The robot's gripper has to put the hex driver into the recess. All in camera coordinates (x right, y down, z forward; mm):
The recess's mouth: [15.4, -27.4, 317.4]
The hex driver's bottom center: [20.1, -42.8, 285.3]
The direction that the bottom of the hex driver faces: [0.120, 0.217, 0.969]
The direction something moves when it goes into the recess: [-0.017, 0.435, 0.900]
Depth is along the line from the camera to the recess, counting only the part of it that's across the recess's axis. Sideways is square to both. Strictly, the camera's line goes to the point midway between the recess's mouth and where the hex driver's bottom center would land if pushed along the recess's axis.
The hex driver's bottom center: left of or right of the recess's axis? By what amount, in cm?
right, 0.41 cm
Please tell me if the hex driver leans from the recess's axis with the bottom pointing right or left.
right
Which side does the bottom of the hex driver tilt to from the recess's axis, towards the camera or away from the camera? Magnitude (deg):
away, 14°
